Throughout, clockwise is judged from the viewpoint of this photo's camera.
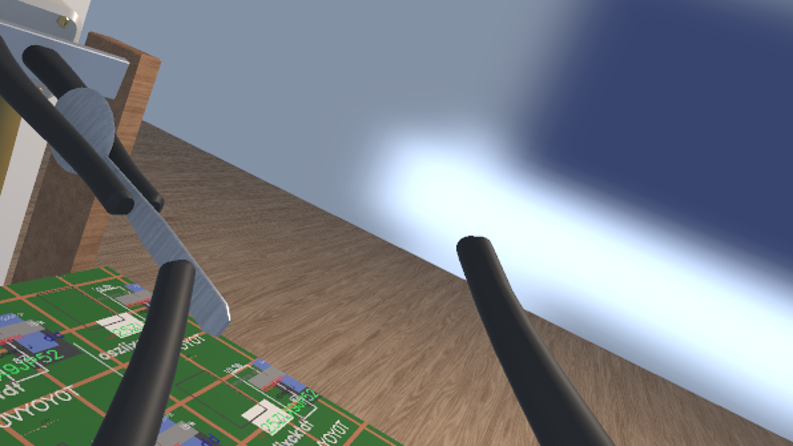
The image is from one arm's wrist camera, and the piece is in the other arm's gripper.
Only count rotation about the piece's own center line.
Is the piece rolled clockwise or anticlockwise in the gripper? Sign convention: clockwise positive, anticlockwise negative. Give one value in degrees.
+15
